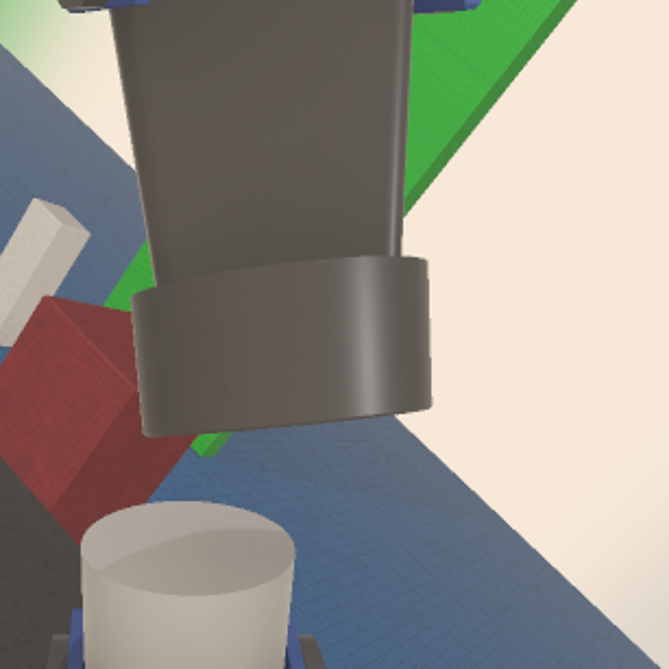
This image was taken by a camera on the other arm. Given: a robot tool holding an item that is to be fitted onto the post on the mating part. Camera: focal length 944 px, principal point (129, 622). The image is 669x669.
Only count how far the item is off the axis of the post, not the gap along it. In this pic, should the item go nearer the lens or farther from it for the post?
Farther

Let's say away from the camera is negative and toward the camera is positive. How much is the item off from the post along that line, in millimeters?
+2.3 mm

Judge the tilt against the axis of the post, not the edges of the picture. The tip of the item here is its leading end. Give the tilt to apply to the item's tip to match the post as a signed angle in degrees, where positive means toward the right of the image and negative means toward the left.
-8°

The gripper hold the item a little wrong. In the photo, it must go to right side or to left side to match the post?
Left side

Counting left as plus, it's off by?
-9.9 mm

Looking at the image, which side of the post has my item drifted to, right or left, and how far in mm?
Right, 9.9 mm

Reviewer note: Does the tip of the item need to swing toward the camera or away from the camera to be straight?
The tip needs to swing 17° away from the camera.
